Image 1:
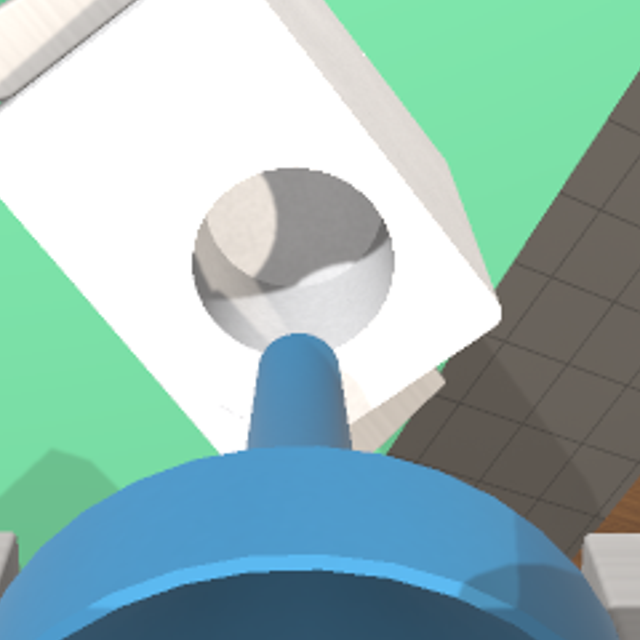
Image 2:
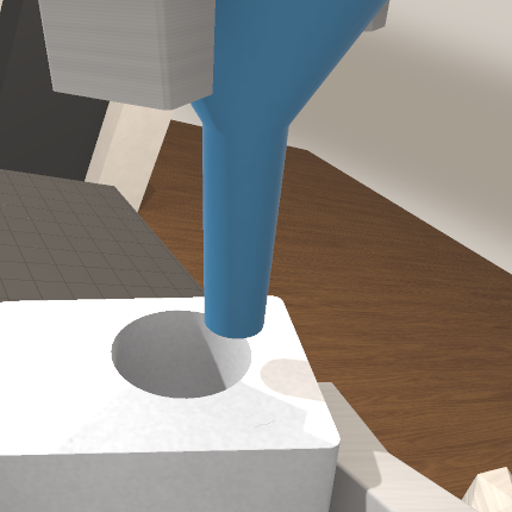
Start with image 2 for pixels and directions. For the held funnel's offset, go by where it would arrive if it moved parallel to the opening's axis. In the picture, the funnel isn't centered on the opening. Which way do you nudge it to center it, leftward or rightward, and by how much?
Leftward, 6.8 mm
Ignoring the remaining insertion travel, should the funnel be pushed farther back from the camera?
Yes.
